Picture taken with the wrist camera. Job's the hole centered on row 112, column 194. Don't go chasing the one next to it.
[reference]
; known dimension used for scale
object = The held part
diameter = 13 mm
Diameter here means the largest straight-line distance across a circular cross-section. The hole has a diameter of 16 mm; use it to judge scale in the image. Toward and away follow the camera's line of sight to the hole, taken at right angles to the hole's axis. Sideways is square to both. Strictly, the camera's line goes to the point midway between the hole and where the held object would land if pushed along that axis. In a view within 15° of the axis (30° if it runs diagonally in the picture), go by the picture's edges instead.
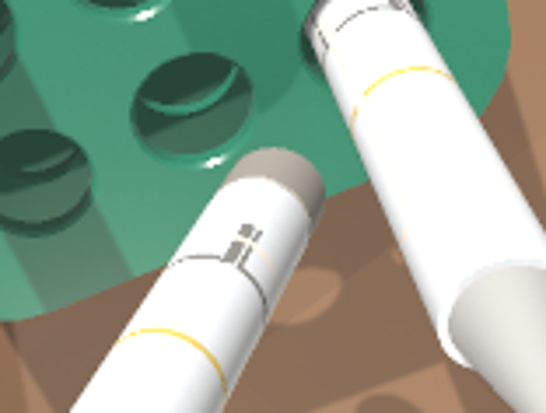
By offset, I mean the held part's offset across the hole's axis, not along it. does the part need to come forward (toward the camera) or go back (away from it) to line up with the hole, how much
forward, 9.4 mm

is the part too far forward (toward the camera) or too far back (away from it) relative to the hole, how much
too far back, 9.4 mm

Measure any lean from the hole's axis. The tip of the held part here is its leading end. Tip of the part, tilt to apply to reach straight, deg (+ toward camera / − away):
12°

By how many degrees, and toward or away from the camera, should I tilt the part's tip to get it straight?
12 degrees, toward the camera.

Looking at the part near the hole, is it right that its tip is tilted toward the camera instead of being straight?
No

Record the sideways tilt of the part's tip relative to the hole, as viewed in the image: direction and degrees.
Right, 20°

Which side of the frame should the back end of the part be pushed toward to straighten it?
Right

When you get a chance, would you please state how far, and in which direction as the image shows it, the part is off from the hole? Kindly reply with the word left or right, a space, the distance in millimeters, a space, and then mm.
right 7.3 mm

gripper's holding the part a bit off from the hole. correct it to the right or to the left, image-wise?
to the left
